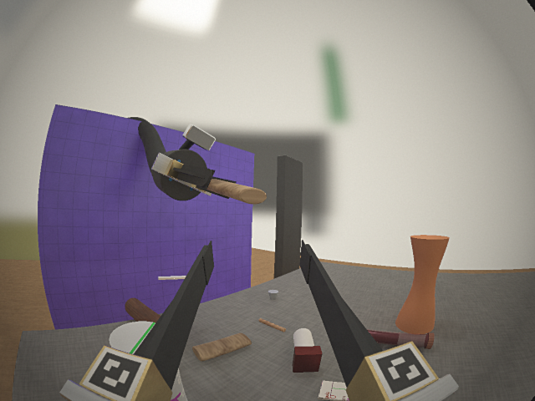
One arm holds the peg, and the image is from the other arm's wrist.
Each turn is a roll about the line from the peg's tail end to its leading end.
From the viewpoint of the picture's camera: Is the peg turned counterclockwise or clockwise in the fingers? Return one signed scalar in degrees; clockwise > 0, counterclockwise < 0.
-17.9
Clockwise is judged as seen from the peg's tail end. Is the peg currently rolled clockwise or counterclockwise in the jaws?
Clockwise
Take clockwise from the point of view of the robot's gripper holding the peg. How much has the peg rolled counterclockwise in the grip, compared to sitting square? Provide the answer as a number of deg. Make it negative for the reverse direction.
-17.9
